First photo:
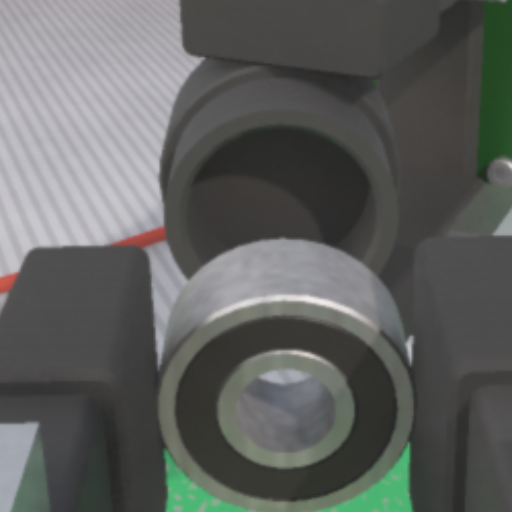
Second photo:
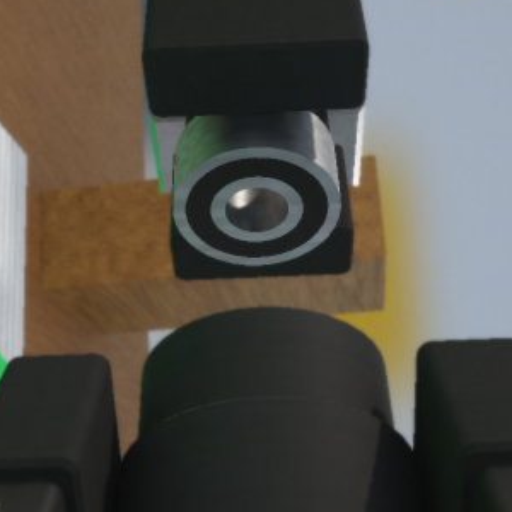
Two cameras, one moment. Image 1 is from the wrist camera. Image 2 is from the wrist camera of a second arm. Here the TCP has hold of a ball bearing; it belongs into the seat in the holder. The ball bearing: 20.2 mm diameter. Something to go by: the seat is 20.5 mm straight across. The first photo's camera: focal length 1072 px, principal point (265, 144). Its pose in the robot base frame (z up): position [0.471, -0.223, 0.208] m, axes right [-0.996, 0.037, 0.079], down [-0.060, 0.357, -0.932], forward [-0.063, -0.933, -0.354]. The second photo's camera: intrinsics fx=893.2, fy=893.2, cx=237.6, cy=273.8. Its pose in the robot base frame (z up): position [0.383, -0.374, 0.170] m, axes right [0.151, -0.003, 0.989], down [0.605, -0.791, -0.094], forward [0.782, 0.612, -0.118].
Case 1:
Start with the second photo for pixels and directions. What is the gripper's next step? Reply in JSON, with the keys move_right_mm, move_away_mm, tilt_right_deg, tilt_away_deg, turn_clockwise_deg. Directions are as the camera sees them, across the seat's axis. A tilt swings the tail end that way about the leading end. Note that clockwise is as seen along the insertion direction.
{"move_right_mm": 0.0, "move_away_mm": 0.0, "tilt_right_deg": 0, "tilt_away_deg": 0, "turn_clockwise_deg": 0}
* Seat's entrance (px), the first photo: (281, 220)
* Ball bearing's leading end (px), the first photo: (284, 345)
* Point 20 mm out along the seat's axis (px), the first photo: (283, 318)
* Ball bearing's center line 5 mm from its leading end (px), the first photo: (285, 379)
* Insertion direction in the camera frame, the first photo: [0.00, -0.37, 0.93]
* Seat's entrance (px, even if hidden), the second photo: (263, 381)
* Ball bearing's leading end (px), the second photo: (256, 210)
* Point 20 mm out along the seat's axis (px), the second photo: (257, 237)
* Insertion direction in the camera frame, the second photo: [0.02, 0.77, -0.64]
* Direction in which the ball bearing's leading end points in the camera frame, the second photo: [0.02, 0.77, -0.64]
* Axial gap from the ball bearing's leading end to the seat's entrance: 24.4 mm
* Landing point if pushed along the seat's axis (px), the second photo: (263, 381)
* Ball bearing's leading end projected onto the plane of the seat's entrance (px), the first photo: (281, 220)
